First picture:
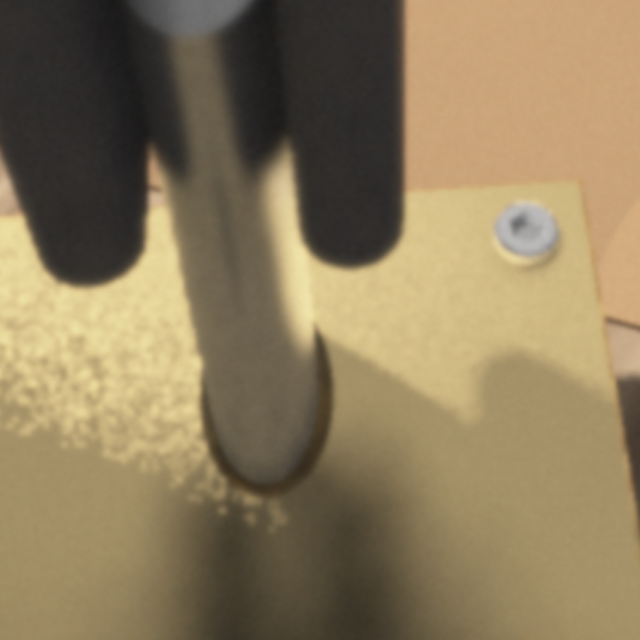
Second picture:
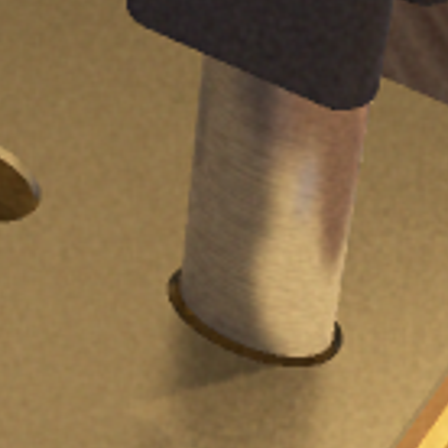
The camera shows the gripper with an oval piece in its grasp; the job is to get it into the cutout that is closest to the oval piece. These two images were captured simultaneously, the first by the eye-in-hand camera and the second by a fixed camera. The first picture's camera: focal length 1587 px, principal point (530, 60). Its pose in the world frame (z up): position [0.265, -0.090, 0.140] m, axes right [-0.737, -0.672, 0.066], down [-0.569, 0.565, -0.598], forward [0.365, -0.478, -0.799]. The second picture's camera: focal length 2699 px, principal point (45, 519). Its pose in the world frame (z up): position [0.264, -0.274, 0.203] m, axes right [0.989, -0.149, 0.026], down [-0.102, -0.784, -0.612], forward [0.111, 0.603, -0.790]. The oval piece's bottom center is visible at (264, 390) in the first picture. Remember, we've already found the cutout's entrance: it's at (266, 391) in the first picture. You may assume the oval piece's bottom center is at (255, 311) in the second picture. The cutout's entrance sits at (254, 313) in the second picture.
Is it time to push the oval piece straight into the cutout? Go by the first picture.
Yes. It's lined up and straight, so slide it straight in.
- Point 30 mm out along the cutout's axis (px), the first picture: (234, 178)
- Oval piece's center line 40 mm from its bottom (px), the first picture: (216, 79)
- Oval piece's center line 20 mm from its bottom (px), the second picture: (276, 146)
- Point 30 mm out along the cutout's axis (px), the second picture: (287, 56)
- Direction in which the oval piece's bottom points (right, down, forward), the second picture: [-0.03, 0.61, 0.79]
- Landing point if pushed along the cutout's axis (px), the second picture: (255, 312)
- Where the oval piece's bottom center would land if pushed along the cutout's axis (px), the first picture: (265, 391)
